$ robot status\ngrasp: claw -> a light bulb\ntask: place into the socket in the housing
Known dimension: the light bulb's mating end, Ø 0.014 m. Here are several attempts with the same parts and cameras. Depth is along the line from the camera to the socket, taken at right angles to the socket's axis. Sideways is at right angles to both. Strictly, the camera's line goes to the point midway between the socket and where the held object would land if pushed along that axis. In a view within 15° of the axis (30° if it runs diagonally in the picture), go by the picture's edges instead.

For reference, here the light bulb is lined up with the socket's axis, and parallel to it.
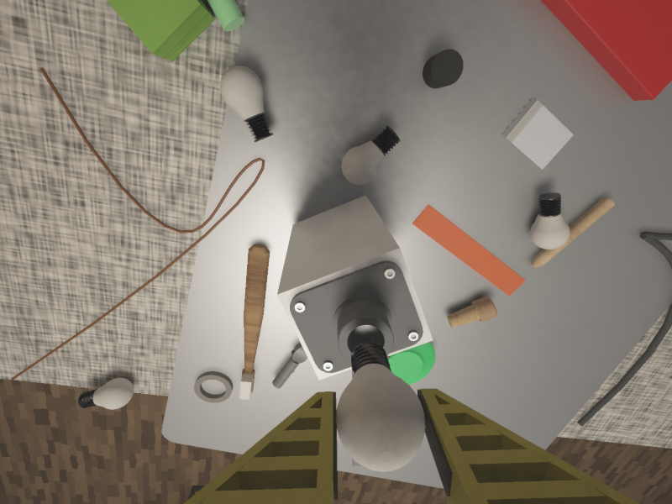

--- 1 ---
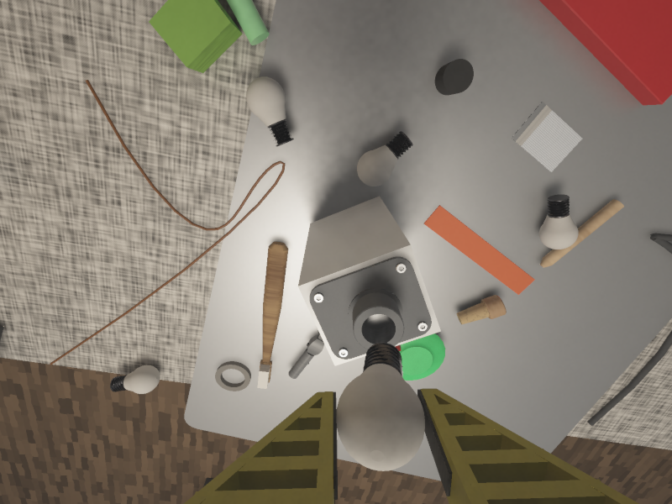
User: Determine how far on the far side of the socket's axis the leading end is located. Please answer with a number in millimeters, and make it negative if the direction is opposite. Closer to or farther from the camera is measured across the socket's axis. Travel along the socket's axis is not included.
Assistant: -1.9
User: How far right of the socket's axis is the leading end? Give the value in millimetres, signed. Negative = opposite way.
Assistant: -0.1
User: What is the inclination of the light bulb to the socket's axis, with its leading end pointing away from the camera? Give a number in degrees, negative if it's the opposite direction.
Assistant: +2

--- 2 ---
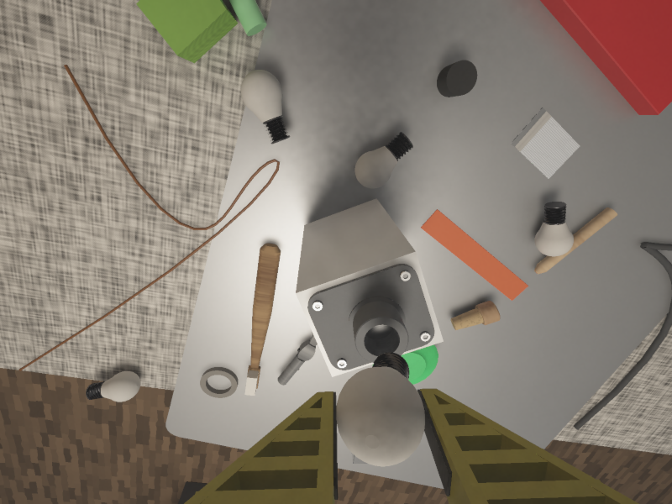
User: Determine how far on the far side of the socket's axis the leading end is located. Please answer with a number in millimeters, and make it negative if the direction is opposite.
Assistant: +1.9
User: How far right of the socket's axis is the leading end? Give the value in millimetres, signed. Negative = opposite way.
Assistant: +0.7
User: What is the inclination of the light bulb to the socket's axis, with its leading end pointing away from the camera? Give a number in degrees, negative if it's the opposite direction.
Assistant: +16

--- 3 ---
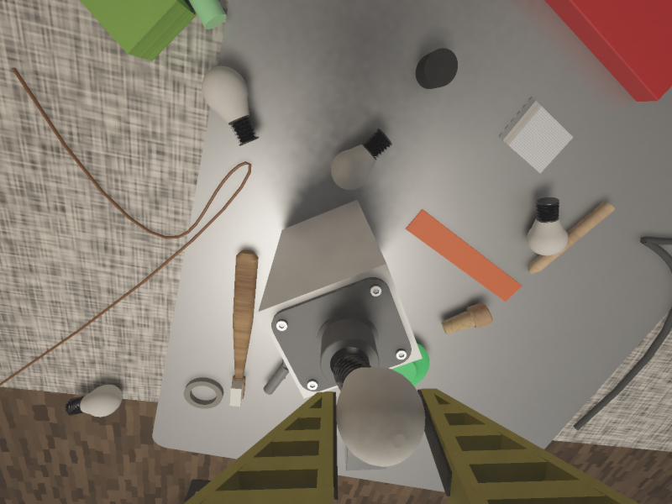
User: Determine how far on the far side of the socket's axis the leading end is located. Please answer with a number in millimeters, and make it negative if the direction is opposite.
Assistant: +0.2
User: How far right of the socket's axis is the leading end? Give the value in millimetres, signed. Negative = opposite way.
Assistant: 0.0
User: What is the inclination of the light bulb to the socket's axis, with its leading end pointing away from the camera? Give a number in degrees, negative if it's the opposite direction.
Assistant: +13

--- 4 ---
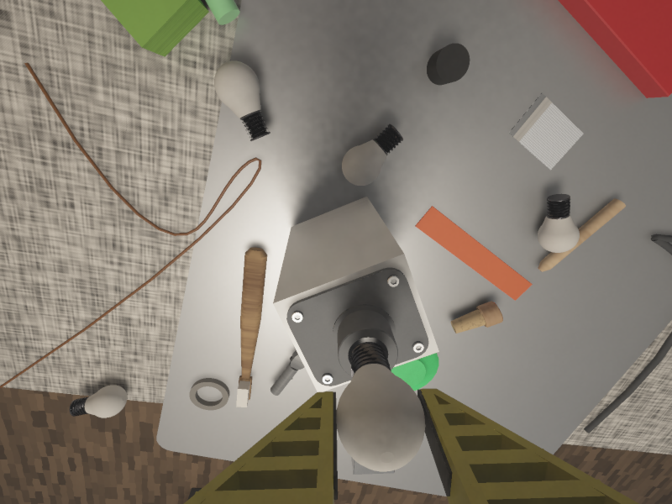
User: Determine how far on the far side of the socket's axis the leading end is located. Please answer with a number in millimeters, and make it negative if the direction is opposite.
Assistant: +0.1
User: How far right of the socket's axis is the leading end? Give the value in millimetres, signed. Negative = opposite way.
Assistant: 0.0
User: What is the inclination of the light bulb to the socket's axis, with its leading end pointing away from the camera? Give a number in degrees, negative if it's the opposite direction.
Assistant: 0

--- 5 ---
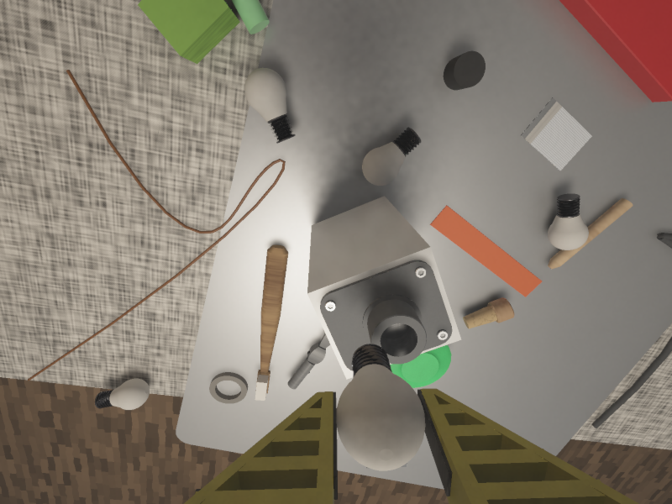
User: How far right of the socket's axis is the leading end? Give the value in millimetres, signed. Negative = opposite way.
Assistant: -13.1
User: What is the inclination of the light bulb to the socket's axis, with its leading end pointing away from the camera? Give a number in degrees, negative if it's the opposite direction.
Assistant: +2

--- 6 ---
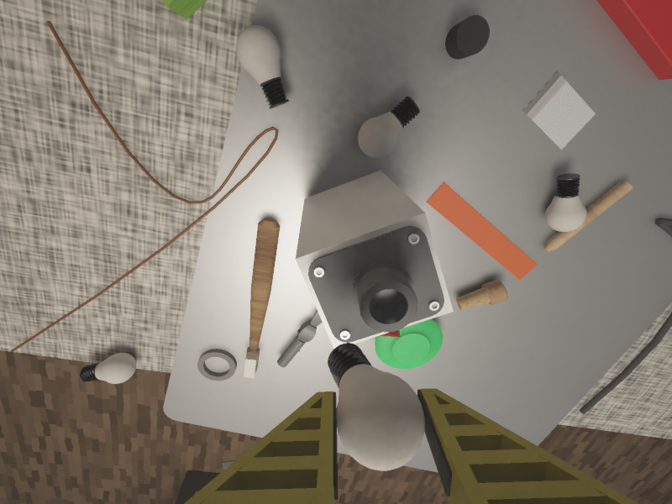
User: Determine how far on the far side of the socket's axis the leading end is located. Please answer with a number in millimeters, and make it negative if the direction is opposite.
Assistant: +11.5
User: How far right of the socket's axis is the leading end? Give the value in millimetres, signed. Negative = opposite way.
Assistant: -20.5

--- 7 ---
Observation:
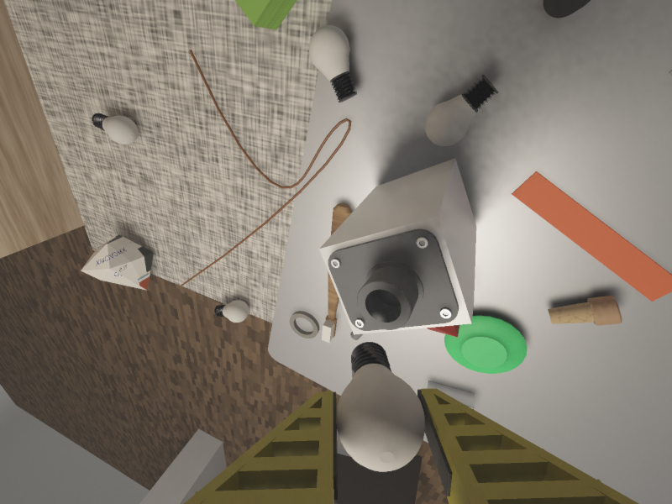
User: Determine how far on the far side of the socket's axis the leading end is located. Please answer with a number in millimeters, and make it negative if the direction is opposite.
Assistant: +10.9
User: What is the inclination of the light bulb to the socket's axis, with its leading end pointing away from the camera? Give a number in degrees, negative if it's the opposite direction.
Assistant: +16
